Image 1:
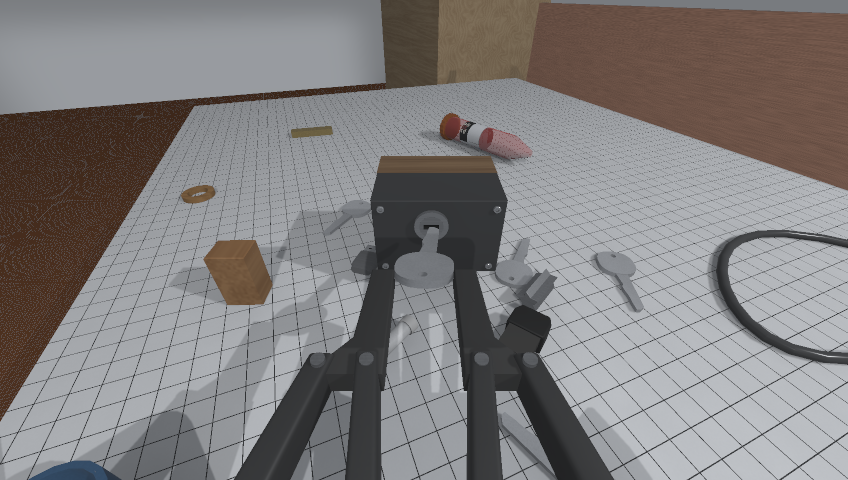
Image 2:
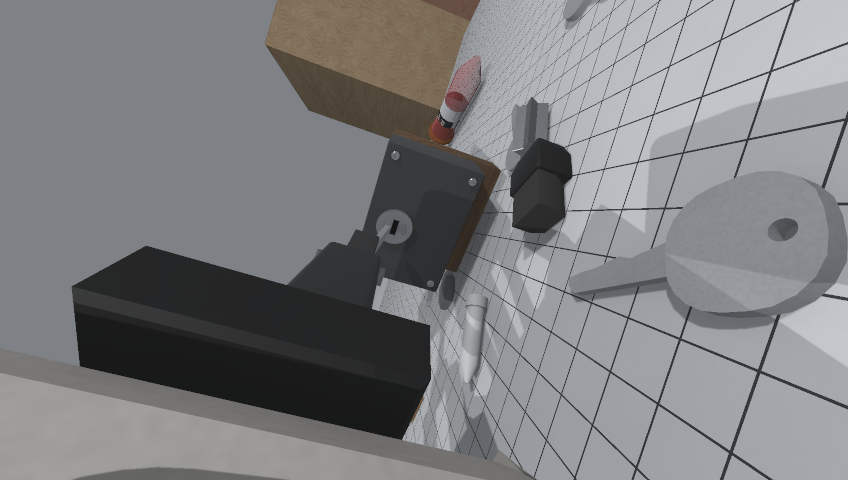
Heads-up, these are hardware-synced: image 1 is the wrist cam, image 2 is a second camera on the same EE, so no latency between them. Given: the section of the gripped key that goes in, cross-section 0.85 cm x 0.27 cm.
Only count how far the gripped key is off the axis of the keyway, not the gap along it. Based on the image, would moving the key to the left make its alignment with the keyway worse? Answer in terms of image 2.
Yes

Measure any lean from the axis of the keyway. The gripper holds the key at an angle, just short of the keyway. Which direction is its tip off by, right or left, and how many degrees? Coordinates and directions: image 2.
Right, 13 degrees

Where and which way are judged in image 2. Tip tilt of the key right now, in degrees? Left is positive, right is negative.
-13°
